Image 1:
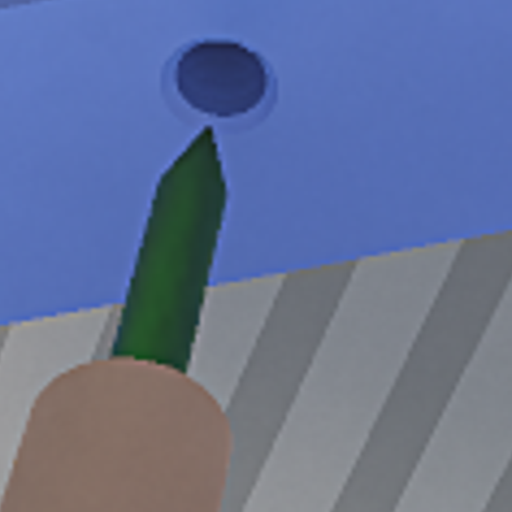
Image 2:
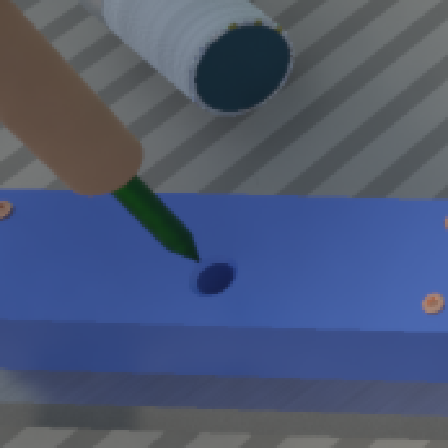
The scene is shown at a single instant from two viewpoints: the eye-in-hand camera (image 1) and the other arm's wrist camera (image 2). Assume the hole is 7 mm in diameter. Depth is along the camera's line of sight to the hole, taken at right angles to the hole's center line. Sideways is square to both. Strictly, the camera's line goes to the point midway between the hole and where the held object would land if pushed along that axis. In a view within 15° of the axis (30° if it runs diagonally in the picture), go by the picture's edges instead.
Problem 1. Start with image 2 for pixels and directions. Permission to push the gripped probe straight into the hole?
Yes. It's lined up and straight, so push it straight in.
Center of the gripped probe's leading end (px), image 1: (208, 130)
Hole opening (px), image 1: (219, 86)
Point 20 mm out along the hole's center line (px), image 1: (176, 254)
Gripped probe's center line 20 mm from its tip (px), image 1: (162, 310)
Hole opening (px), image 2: (213, 275)
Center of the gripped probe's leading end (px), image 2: (198, 260)
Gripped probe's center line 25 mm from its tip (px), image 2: (126, 186)
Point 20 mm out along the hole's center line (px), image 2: (158, 220)
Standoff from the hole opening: 5.7 mm
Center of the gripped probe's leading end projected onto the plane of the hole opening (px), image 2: (213, 275)
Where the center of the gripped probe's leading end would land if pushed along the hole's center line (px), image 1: (219, 86)
